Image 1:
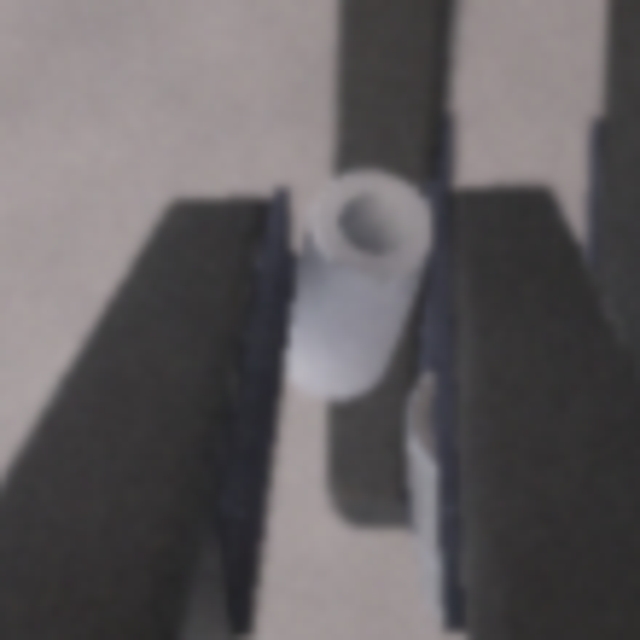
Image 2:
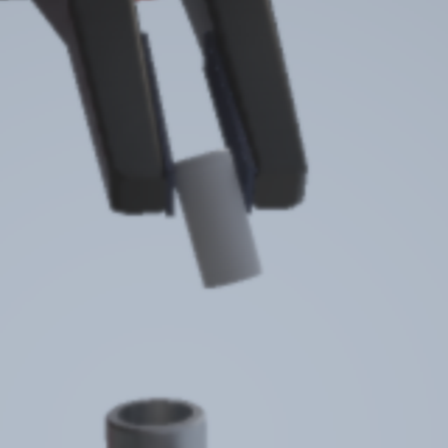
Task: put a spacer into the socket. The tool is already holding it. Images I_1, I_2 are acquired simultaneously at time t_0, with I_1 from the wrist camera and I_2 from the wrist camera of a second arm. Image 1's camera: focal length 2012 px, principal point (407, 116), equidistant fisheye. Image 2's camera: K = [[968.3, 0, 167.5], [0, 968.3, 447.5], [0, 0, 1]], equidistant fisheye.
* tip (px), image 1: (331, 347)
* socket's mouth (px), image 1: (491, 415)
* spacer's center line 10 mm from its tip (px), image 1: (359, 266)
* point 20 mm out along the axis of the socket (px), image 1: (488, 232)
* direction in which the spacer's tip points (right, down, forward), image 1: [-0.19, 0.56, 0.81]
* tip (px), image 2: (233, 280)
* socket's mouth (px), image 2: (155, 413)
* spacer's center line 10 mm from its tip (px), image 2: (210, 196)
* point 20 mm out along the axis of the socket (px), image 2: (148, 238)
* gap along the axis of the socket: 14.2 mm
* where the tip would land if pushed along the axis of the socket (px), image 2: (235, 397)
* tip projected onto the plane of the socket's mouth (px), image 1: (346, 469)
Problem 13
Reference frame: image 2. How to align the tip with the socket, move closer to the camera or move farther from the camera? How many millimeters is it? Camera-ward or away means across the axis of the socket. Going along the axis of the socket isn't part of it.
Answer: closer, 4.9 mm
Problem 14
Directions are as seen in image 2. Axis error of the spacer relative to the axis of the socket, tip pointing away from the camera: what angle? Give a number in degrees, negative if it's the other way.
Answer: -6
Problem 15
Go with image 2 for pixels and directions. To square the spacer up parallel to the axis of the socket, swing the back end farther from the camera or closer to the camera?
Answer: closer
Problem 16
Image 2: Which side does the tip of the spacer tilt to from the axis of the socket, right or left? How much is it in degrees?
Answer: right, 14°
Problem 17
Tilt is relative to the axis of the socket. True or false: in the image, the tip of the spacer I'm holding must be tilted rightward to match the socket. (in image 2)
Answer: False
